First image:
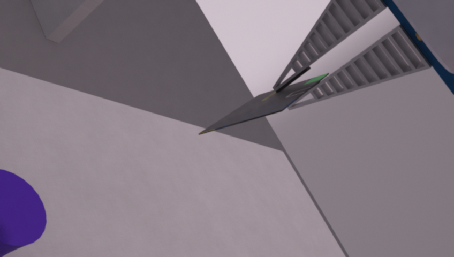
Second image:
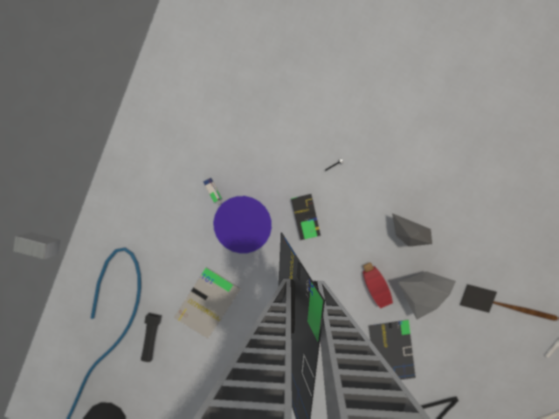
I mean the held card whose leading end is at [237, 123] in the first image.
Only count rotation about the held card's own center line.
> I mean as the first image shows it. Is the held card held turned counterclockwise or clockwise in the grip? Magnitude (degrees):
Clockwise, 18.0 degrees

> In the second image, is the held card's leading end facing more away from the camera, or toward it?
Away

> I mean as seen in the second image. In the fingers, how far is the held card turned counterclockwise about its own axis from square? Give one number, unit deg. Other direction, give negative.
18.0

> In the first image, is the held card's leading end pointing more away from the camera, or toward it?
Toward

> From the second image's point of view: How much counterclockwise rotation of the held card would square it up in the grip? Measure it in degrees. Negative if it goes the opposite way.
-18.0

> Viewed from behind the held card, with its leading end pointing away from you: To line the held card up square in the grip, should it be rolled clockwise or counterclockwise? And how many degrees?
Clockwise, 18.0 degrees
